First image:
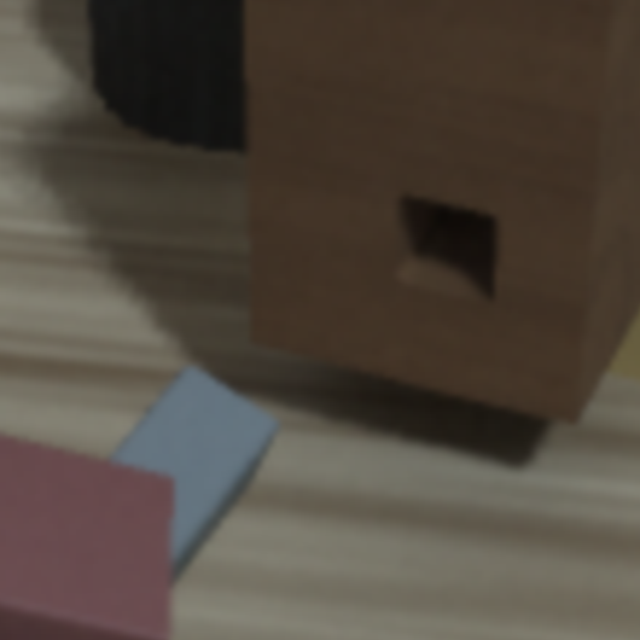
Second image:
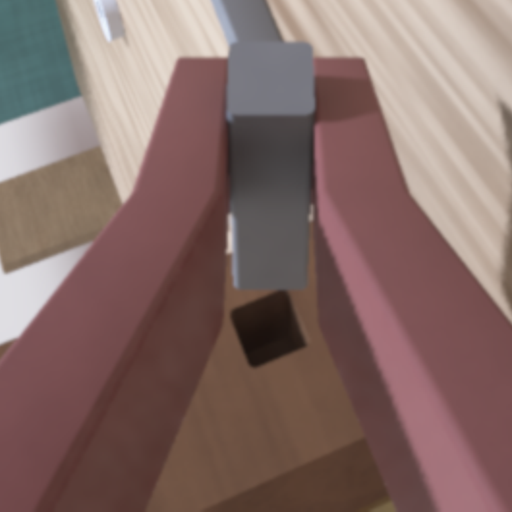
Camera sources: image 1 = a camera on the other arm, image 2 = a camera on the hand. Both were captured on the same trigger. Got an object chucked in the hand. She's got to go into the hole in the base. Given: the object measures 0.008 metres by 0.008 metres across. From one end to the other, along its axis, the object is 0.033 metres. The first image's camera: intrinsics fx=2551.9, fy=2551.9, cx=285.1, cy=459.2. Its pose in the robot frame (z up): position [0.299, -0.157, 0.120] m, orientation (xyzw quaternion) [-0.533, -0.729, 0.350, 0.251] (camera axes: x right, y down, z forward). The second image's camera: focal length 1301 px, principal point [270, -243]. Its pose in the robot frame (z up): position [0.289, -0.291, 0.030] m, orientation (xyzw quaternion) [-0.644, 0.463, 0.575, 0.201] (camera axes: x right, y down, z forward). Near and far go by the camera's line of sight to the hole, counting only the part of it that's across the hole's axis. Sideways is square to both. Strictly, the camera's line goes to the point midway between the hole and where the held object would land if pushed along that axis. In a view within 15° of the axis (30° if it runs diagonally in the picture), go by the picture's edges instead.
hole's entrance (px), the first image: [445, 248]
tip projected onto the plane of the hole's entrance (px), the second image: [282, 377]
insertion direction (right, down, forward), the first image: [0.40, -0.58, 0.71]
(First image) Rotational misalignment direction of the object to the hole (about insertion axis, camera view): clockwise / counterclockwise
clockwise
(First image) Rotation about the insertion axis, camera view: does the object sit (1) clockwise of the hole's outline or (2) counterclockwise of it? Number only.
1
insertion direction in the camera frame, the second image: [0.05, 0.78, 0.63]
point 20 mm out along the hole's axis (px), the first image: [348, 392]
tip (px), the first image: [217, 427]
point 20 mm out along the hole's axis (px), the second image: [260, 242]
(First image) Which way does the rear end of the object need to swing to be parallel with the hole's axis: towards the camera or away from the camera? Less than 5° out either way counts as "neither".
neither
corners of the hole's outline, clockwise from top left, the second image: [227, 311], [287, 286], [312, 344], [250, 370]
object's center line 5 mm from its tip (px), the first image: [183, 469]
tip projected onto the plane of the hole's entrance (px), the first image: [367, 221]
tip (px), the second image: [270, 254]
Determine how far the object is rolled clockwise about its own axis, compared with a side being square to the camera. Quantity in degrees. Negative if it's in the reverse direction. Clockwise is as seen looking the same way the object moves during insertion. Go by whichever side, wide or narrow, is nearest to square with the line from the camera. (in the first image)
-8
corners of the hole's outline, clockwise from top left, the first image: [397, 192], [498, 215], [493, 304], [395, 280]
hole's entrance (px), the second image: [269, 327]
